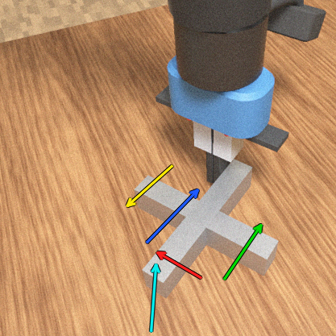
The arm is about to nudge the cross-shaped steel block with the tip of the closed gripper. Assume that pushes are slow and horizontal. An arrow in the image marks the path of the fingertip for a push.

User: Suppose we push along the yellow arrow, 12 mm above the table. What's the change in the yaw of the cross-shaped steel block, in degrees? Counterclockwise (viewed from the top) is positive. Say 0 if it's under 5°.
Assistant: 26
